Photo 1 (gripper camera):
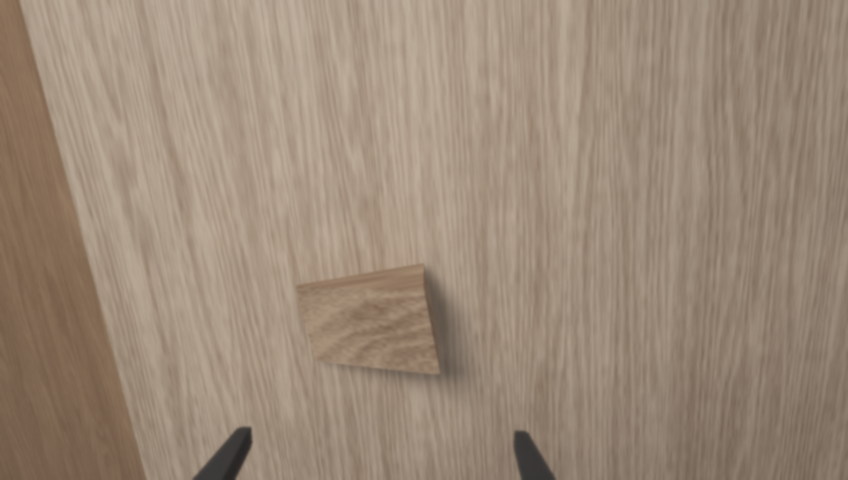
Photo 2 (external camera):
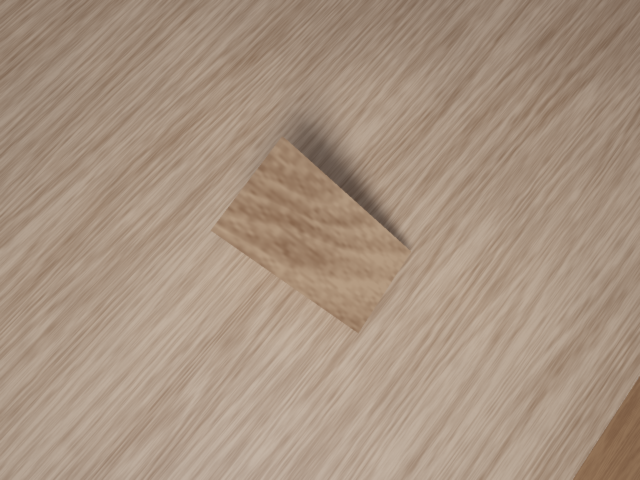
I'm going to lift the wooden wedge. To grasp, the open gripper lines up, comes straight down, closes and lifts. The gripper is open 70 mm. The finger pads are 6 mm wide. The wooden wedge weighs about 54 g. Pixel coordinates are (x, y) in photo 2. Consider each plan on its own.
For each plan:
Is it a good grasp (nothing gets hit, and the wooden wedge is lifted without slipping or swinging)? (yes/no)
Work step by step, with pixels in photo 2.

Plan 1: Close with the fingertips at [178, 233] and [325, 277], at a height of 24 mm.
Way in: clear.
The fingers overlap it by 18 mm from their tips.
They meet a corner or a slope.
That's too steep for friction to hold.
Answer: no

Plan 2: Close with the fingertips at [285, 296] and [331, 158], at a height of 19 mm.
Way in: clear.
The fingers overlap it by 14 mm from their tips.
Width at the pads: 52 mm
Once gripped, the pads press on it about 15° from head-on.
Weight: about 54 g
Center of mass: [303, 232], 3 mm horizontally from the middle of where it's gripped
The pads can hold that.
Answer: yes
